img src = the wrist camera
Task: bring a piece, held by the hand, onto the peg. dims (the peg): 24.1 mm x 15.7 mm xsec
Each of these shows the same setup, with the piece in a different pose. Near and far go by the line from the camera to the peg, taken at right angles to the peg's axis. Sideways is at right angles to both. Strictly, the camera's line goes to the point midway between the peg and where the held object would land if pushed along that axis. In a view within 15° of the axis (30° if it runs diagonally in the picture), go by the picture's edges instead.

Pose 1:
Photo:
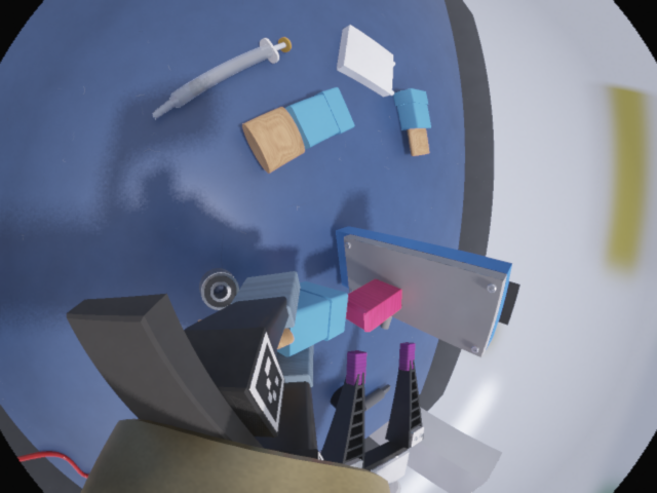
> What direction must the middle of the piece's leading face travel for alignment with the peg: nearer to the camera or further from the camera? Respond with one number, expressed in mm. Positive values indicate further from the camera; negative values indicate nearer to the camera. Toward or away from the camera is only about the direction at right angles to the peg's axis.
-6.9
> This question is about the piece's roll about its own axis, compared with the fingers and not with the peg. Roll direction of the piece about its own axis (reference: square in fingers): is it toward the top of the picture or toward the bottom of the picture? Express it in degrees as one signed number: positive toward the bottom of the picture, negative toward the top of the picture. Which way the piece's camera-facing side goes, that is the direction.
3
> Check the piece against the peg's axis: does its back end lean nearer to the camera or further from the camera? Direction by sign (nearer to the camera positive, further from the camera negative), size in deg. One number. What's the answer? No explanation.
24
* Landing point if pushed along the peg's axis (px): [336, 299]

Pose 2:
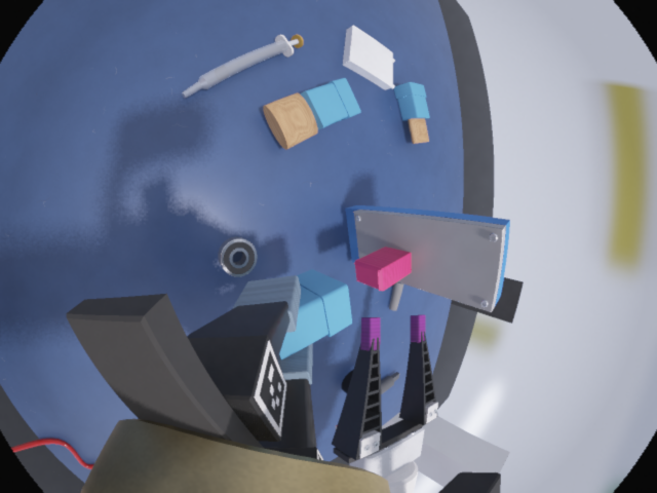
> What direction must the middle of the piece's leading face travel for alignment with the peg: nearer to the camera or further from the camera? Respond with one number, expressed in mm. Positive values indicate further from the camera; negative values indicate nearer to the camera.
0.0
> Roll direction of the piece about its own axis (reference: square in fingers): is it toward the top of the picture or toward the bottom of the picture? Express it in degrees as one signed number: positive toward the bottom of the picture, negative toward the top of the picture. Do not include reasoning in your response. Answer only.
0
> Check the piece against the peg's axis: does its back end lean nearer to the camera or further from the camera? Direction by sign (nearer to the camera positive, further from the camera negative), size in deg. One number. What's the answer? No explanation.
0
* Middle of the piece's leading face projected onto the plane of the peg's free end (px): [366, 276]

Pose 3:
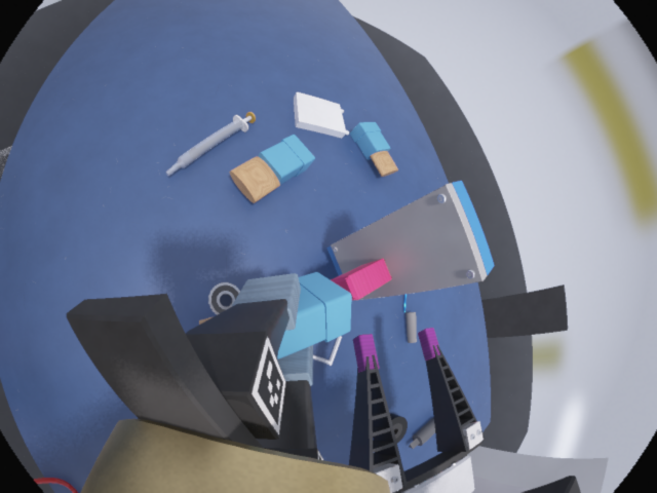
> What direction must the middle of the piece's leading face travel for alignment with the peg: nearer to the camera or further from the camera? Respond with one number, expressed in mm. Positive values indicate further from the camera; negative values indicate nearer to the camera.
7.6
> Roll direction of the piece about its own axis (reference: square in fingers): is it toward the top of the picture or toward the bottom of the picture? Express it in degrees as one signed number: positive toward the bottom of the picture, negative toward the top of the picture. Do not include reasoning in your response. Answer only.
5
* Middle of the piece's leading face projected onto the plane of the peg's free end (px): [348, 292]

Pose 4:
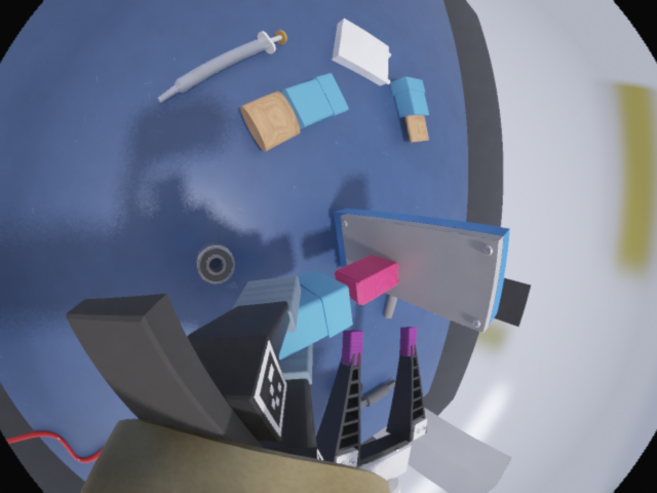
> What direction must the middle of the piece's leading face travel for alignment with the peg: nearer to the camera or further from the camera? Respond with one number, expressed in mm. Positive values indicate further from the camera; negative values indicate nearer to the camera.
0.1
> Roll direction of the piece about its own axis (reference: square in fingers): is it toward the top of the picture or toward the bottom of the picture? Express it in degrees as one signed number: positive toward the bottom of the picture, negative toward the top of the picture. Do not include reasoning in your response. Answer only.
0
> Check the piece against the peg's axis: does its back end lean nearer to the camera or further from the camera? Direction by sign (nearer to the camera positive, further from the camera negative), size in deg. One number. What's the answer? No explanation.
0
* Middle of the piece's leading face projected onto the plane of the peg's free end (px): [346, 289]

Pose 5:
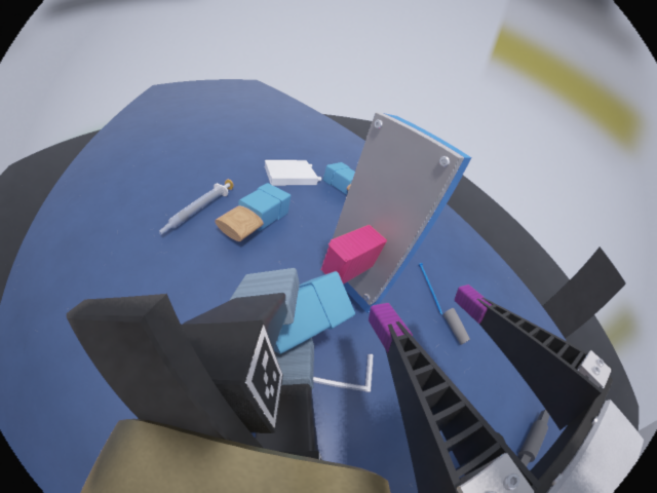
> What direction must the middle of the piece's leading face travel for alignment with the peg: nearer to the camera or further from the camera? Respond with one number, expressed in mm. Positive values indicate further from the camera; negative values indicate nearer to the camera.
-12.1
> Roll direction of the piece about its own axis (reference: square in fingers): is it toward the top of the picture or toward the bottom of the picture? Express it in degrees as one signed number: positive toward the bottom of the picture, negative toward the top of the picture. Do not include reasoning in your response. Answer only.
-26
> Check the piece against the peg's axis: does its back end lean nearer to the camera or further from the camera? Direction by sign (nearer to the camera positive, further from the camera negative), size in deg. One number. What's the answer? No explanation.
-3
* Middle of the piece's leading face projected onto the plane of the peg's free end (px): [334, 294]
